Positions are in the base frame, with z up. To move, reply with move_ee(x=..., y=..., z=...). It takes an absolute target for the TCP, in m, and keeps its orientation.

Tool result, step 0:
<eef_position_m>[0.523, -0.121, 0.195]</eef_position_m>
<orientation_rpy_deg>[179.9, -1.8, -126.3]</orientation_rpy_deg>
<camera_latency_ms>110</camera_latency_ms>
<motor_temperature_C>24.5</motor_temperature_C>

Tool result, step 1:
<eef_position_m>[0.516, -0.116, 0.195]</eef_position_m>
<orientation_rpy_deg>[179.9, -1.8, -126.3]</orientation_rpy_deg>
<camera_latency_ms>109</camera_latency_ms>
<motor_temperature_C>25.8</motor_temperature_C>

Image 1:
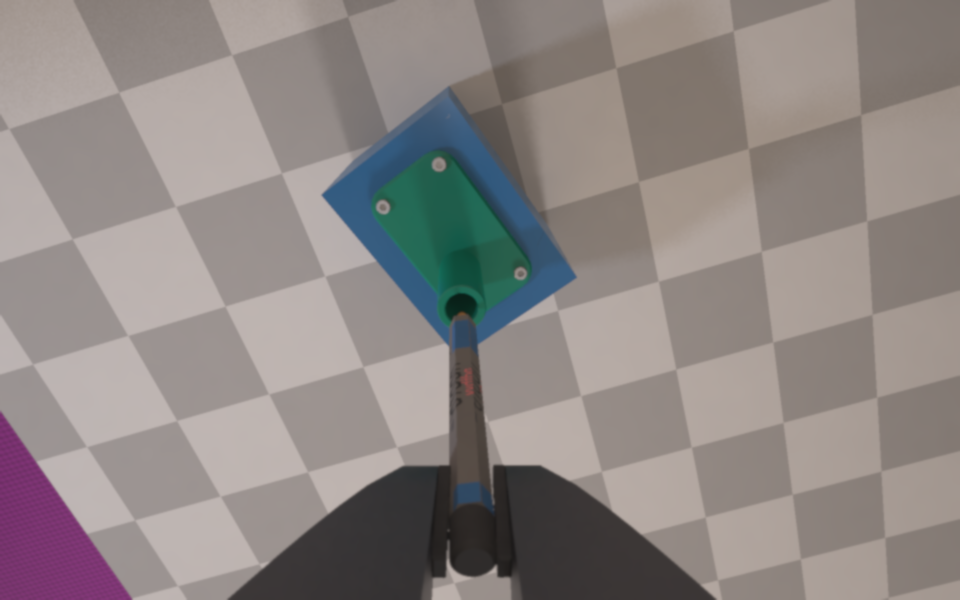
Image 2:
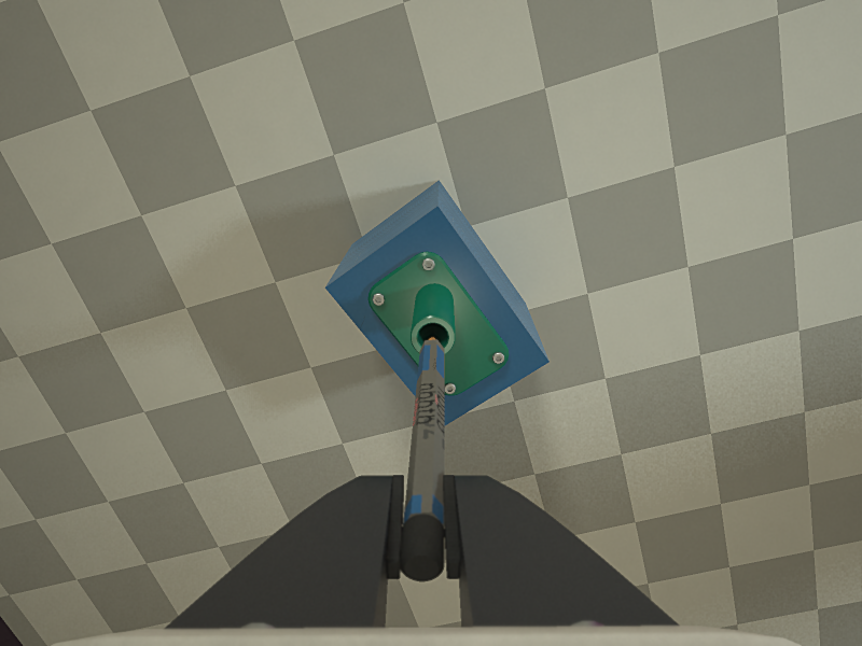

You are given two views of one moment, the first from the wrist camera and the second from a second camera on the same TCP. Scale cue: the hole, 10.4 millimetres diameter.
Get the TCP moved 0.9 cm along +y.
move_ee(x=0.516, y=-0.107, z=0.195)
